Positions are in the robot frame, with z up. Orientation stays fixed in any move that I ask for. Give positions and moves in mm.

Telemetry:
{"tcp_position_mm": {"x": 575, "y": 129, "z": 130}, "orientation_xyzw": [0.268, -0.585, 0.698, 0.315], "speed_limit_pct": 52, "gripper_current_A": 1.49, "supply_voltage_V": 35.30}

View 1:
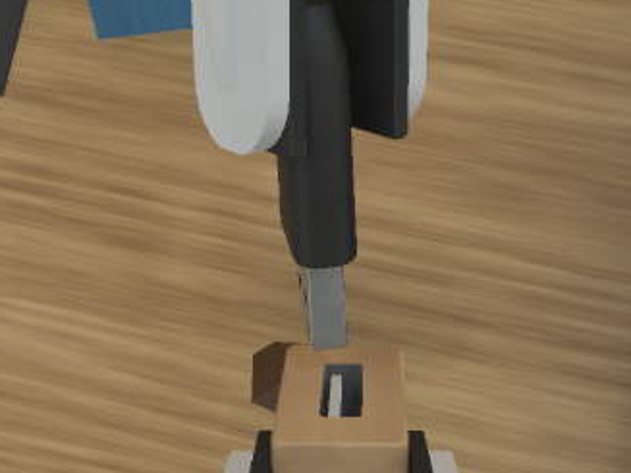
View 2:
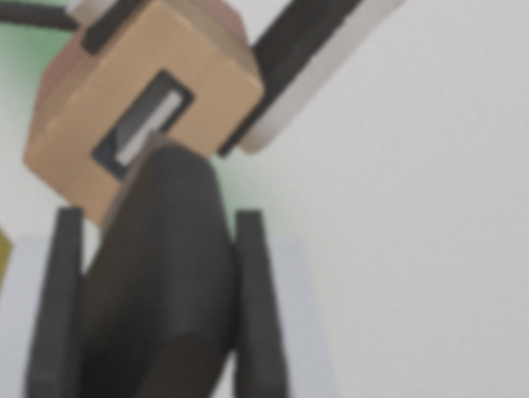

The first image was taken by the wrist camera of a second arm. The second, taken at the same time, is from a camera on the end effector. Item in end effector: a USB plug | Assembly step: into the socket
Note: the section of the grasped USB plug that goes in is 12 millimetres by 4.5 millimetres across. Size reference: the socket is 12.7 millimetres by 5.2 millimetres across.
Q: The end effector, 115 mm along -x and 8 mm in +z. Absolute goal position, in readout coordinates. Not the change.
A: {"x": 460, "y": 129, "z": 138}
